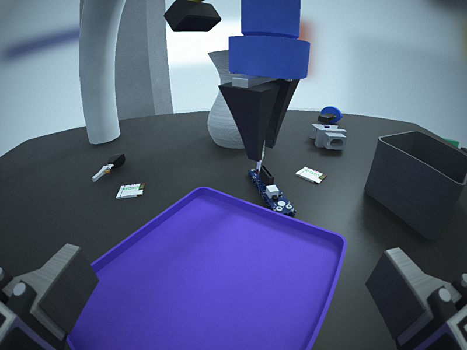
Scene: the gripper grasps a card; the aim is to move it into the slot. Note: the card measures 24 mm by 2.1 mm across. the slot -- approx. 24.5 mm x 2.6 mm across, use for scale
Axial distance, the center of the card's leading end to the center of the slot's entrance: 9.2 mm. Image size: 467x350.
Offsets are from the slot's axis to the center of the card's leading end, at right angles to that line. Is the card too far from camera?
No

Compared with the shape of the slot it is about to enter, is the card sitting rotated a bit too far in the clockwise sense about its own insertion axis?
Yes

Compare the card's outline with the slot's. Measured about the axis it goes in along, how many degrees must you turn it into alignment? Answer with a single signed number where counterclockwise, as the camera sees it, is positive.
+31 degrees

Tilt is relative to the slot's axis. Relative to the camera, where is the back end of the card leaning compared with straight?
Toward the camera

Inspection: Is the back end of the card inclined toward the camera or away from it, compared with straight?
The back end is inclined 6° toward the camera.

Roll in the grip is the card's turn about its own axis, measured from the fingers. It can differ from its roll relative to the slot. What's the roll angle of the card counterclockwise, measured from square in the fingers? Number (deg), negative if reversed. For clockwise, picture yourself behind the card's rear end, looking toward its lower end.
15

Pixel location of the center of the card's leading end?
x=259, y=167

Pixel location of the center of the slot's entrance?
x=266, y=170

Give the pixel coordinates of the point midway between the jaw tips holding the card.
x=262, y=152

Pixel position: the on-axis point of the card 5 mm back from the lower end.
x=260, y=162

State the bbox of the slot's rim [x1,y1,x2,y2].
[261, 165, 272, 176]

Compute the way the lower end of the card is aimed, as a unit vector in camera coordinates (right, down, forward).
[0.00, 0.80, 0.60]

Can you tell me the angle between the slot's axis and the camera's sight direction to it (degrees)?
61°

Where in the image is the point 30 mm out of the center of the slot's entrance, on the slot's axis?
x=268, y=143

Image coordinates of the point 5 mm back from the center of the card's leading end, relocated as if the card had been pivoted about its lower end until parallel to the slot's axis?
x=259, y=162

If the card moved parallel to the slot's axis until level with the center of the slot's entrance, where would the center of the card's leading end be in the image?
x=259, y=175
